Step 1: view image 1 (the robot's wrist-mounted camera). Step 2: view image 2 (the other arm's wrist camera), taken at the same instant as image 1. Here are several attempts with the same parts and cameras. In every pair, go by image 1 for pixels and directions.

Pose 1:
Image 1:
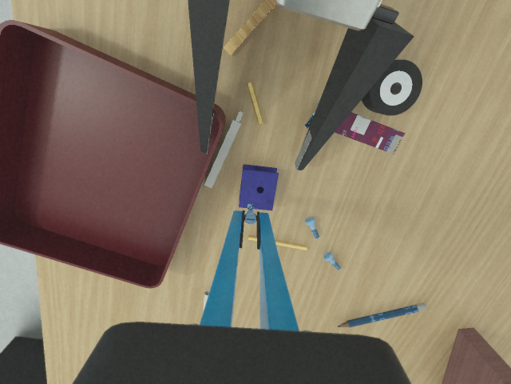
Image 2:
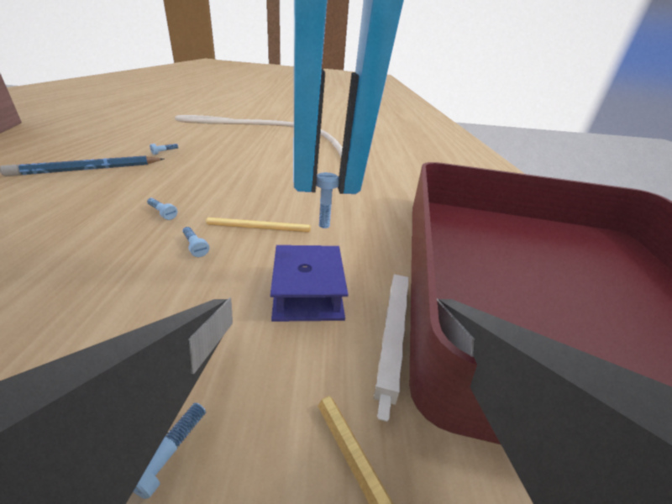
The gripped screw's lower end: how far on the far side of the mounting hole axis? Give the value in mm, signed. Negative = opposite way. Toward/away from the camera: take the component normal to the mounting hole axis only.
+6.7
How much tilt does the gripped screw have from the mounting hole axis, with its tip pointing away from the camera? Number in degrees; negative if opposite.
0
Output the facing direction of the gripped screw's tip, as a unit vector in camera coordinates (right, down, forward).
[-0.03, -0.39, 0.92]

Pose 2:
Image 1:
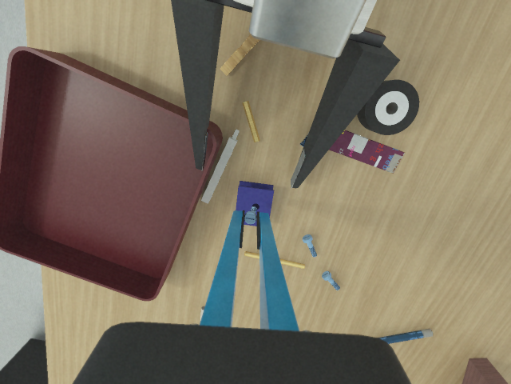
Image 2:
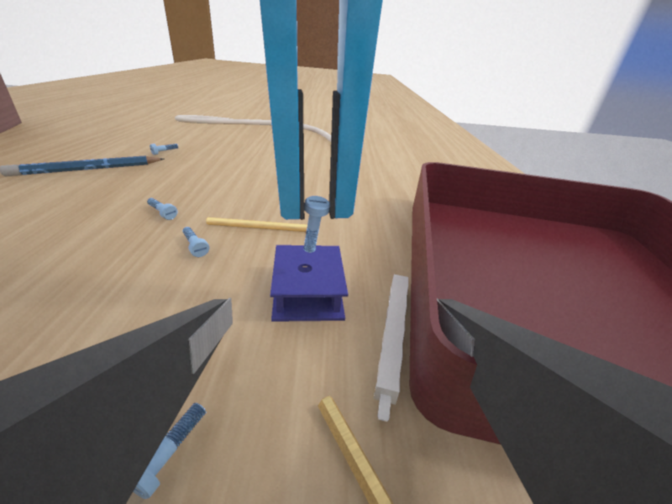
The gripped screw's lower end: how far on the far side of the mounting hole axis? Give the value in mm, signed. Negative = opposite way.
-3.3
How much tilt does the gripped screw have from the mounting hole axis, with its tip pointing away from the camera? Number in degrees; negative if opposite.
+6
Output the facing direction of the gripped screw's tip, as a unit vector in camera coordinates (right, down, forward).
[0.12, -0.25, 0.96]

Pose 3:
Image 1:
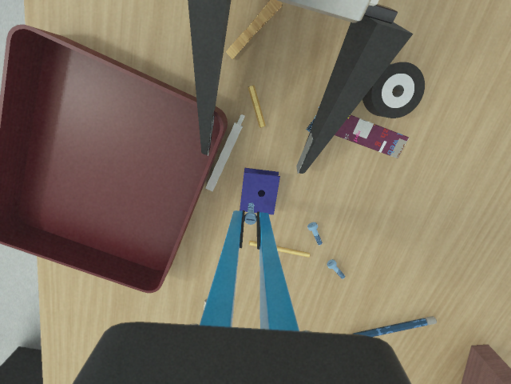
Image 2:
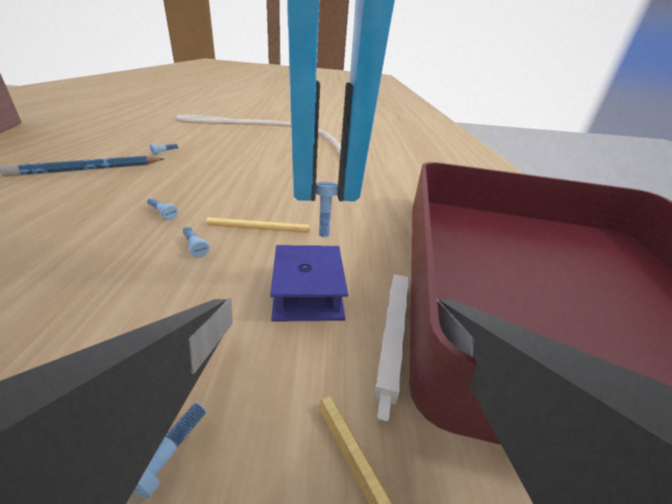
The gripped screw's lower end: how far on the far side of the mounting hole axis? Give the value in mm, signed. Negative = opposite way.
+5.1
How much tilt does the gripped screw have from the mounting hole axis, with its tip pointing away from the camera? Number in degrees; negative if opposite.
-6
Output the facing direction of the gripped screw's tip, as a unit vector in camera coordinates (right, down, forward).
[0.01, -0.44, 0.90]

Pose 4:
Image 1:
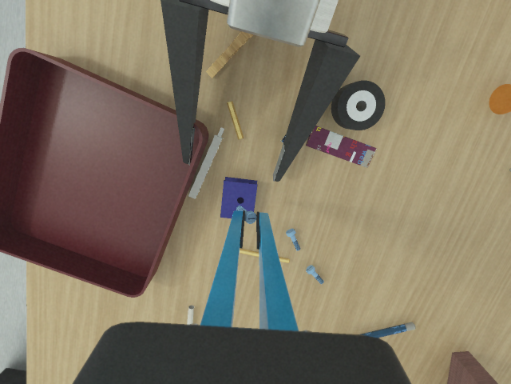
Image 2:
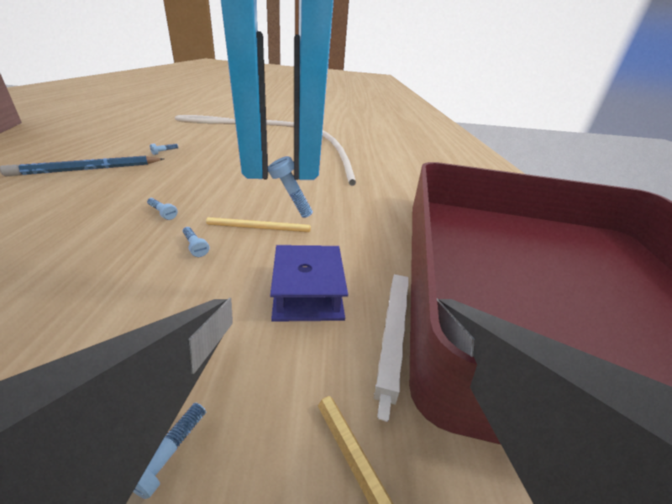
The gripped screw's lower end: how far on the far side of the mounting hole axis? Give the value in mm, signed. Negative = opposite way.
-2.4
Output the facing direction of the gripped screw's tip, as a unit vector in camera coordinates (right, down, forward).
[-0.47, -0.29, 0.83]

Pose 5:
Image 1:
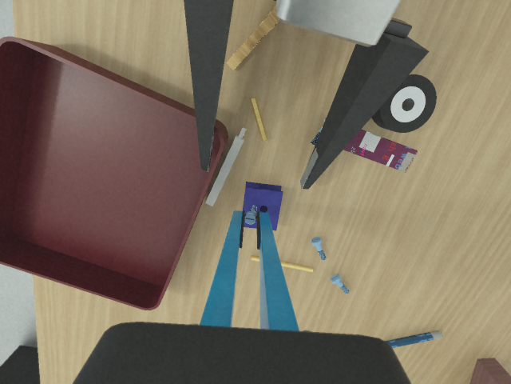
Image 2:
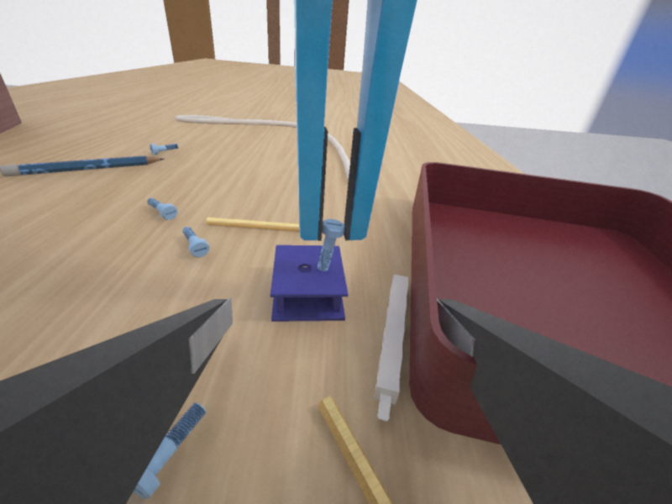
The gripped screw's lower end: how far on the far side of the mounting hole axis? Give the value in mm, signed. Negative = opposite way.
-1.7
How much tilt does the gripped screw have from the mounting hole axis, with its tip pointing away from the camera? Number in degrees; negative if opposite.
+3
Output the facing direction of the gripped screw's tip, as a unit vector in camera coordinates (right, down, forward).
[0.14, -0.31, 0.94]

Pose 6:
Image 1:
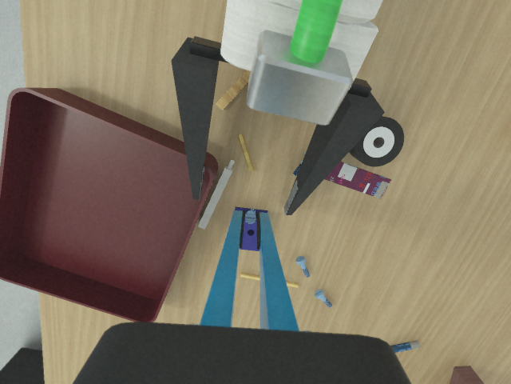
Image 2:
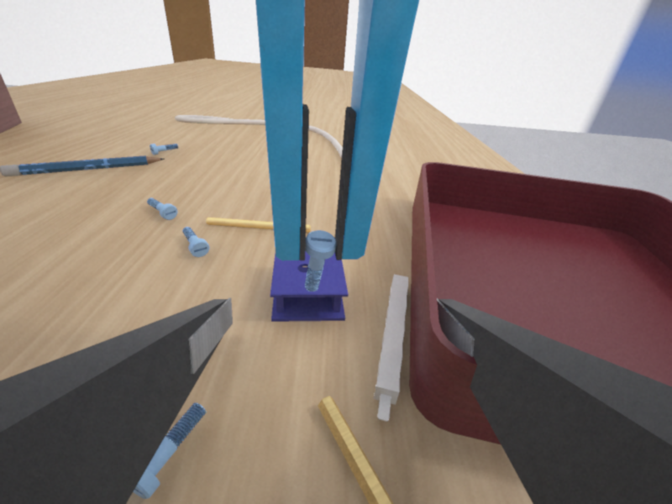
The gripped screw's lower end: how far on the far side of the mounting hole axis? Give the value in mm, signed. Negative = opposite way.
-27.5
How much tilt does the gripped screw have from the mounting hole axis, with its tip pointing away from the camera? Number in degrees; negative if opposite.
+13
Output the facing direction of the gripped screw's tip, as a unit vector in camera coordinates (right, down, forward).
[0.06, -0.14, 0.99]
